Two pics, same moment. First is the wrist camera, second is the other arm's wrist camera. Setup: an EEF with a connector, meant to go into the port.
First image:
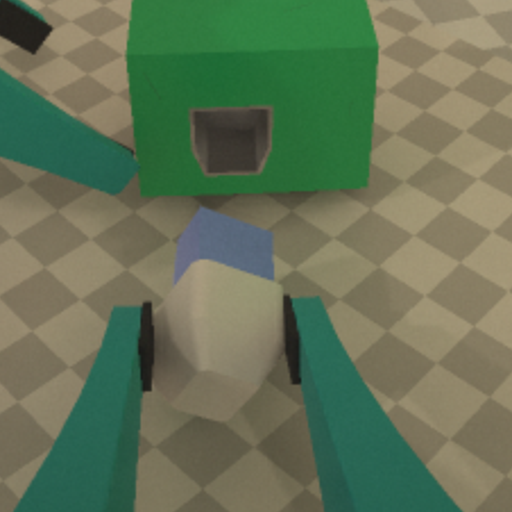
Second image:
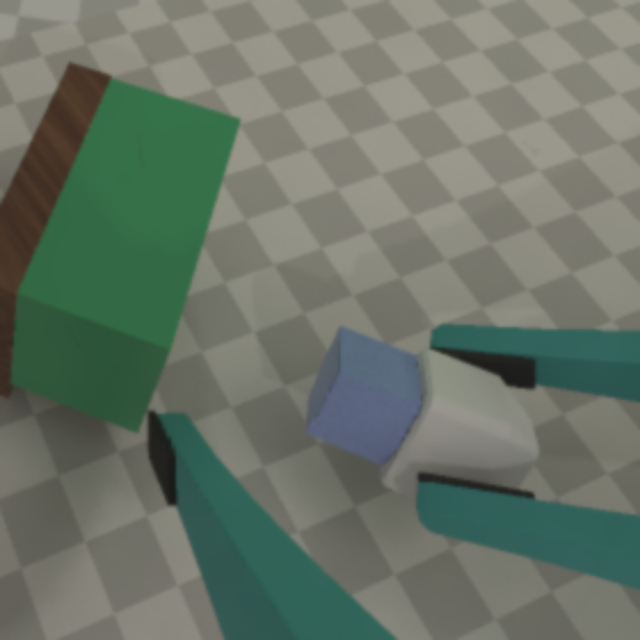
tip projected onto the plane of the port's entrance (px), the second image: (173, 327)
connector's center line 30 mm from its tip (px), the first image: (214, 394)
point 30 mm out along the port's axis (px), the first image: (237, 261)

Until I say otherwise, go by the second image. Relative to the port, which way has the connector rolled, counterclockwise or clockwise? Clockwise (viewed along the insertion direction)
clockwise
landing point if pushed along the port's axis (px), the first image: (215, 148)
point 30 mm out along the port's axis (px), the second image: (361, 372)
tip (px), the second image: (322, 381)
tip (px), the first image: (217, 245)
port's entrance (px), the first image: (231, 141)

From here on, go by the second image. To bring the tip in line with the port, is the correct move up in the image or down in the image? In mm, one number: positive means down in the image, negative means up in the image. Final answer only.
-3.5

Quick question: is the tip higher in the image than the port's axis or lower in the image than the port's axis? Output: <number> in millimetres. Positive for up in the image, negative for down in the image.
-3.5
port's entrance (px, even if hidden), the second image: (179, 306)
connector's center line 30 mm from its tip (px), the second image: (515, 460)

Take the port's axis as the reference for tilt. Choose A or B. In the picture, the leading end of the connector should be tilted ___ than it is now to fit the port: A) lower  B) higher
A

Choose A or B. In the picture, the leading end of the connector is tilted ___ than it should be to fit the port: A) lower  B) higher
B

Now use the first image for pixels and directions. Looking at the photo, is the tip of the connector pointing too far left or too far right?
It's pointing too far right.

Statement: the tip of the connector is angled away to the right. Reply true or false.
true
